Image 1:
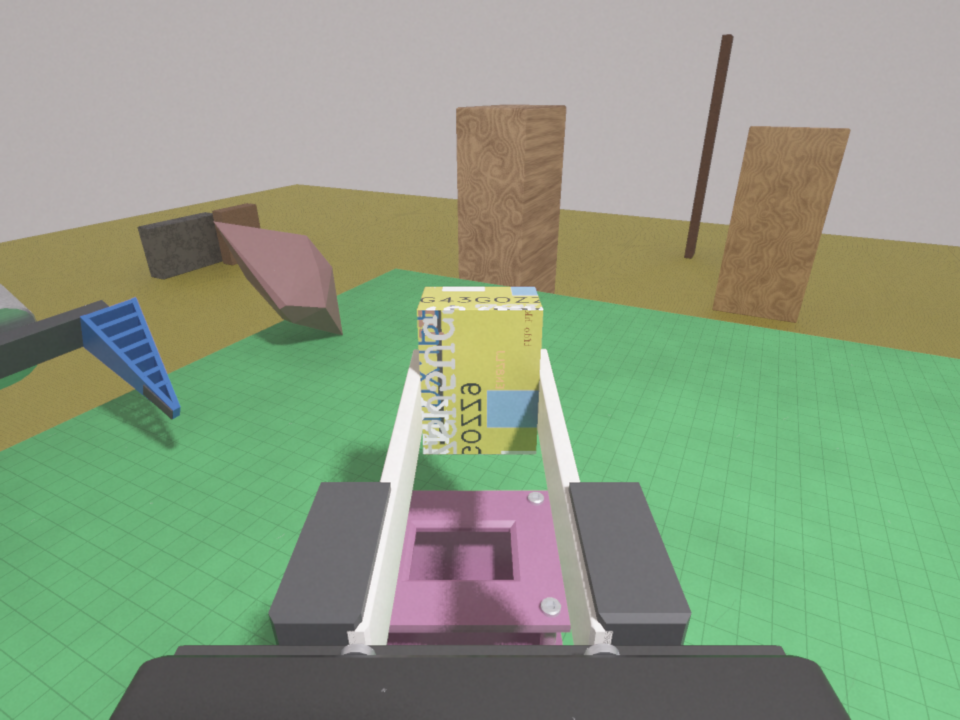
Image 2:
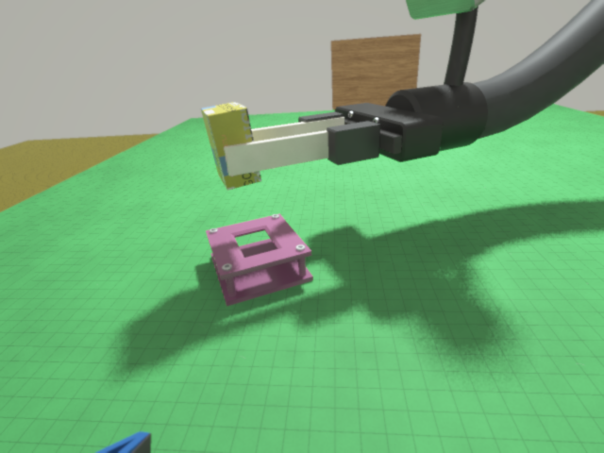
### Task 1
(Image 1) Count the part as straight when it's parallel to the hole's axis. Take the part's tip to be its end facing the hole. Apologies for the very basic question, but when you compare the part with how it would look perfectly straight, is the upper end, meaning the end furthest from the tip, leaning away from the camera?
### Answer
Yes
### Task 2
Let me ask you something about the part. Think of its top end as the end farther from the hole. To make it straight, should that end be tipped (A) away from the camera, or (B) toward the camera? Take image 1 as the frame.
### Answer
B
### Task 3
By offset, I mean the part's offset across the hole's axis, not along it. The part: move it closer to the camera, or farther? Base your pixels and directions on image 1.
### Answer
Closer
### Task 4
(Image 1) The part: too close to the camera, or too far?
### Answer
Too far
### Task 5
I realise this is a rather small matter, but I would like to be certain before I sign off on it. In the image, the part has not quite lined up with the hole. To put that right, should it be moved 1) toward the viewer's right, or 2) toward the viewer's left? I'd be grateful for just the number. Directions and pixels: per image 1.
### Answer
2
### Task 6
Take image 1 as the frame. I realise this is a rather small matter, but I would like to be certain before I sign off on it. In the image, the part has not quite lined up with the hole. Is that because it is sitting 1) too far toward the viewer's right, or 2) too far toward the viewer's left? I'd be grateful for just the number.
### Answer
1
